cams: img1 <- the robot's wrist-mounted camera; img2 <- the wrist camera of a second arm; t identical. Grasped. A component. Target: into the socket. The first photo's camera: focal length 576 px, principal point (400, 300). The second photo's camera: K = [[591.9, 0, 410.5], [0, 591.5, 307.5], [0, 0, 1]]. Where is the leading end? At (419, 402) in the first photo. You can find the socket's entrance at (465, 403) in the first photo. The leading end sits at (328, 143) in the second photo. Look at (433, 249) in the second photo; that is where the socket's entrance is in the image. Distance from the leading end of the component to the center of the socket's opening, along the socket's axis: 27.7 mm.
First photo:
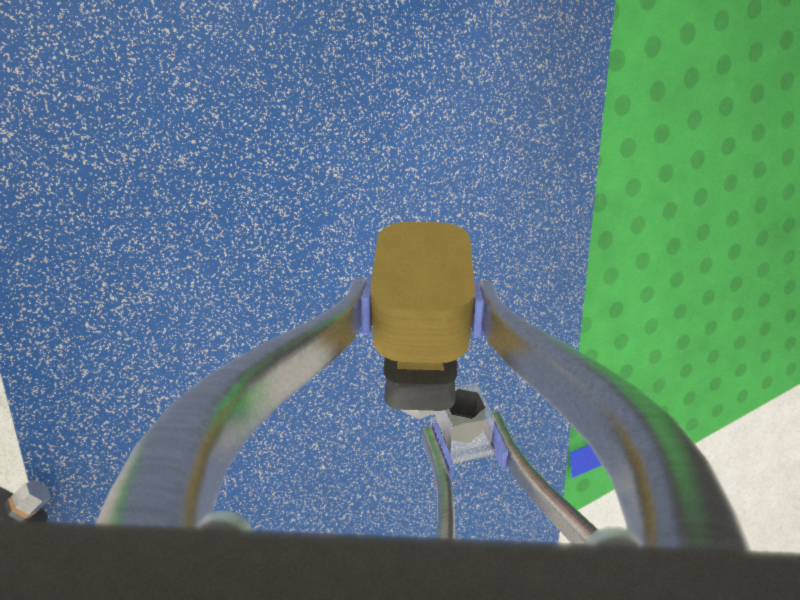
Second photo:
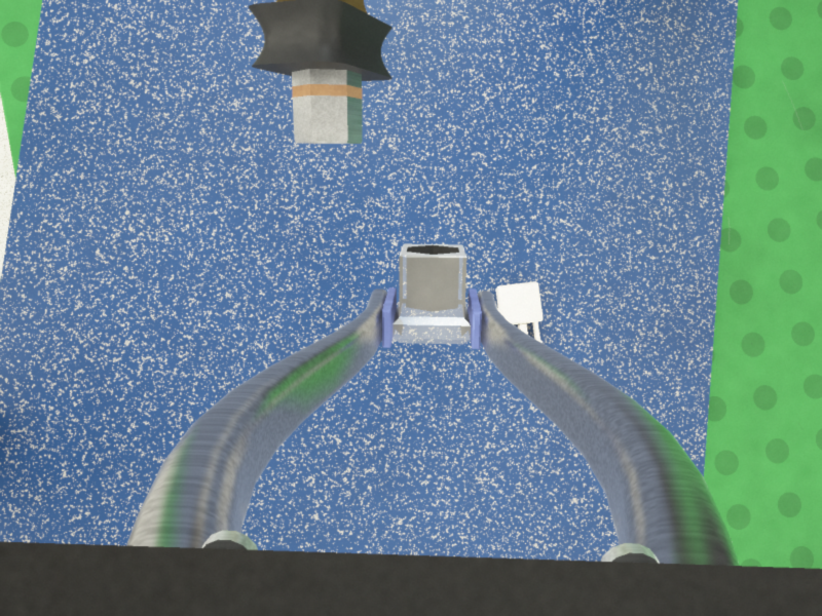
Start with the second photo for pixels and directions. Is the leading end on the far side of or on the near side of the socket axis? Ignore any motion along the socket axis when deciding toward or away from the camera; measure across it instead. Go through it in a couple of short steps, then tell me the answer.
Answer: The second photo: leading end at (328, 143), socket at (433, 249)
The first photo: leading end at (419, 402), socket at (465, 403)
Let g be the gap along the axis, d the offset away from the second photo's camera, and s the offset to the right in the second photo
s ≈ -26.3 mm
In the second photo it looks 24.5 mm out along the axis: 0.99 g + 0.16 d + 0.01 s = 24.5
In the first photo it looks -1.4 mm out along the axis: 0.67 g + 0.65 d + 0.36 s = -1.4
Solving: g = 27.6 mm, d = -16.0 mm
So: Near side
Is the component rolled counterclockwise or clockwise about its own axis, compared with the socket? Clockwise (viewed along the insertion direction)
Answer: Clockwise
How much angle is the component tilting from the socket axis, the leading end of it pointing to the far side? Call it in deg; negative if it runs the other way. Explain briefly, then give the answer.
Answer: If it were straight, the component would be seen about 91° from end-on
It's seen about 91° from end-on
Its rear end leans 91 - 91 = 0°
So: 0
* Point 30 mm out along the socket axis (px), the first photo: (470, 348)
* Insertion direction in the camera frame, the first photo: [0.00, 0.78, 0.62]
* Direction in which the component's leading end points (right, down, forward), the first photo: [0.00, 0.78, 0.62]
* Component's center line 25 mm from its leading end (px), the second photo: (325, 27)
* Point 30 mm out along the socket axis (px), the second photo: (435, 135)
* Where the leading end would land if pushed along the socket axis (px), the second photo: (331, 259)
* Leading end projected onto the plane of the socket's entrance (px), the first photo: (418, 452)
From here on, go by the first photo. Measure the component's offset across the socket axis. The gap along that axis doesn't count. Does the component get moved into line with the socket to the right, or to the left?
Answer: right
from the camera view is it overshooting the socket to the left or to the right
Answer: to the left
